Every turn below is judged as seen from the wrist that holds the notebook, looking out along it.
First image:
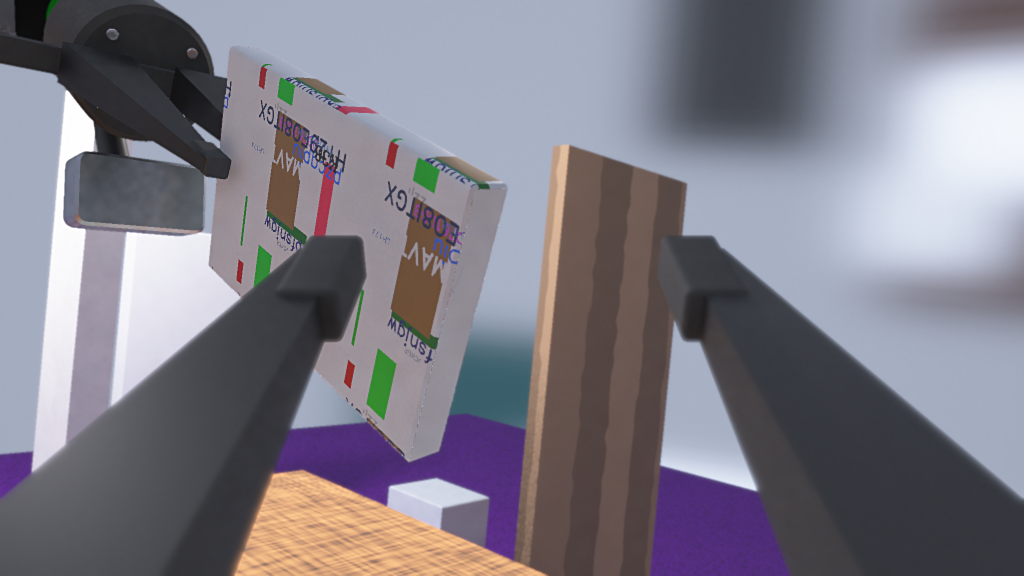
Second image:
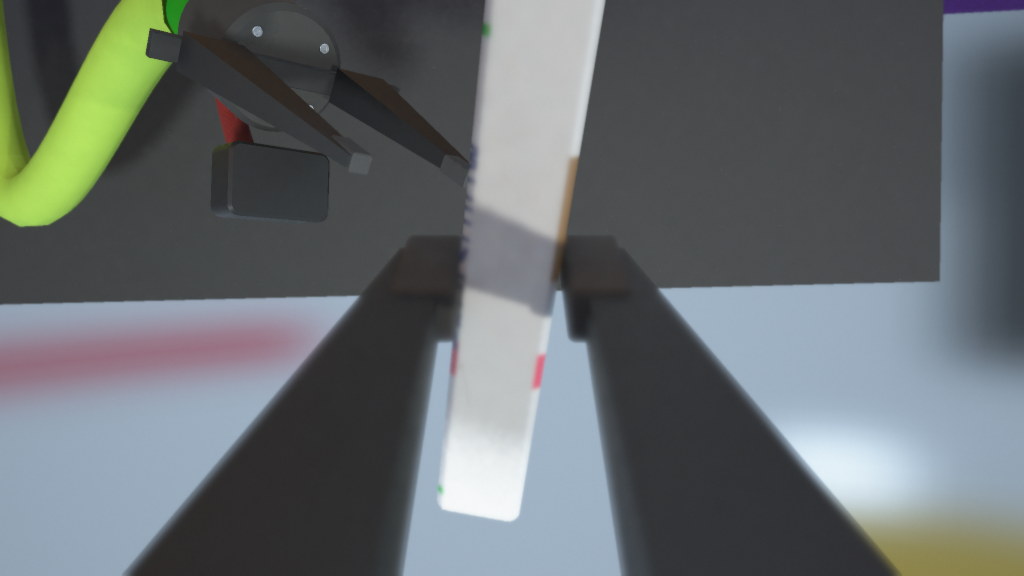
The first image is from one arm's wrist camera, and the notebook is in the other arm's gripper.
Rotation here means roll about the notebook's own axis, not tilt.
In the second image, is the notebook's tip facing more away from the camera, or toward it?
Away
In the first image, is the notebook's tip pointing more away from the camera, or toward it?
Toward
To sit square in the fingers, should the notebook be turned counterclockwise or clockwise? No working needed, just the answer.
Counterclockwise
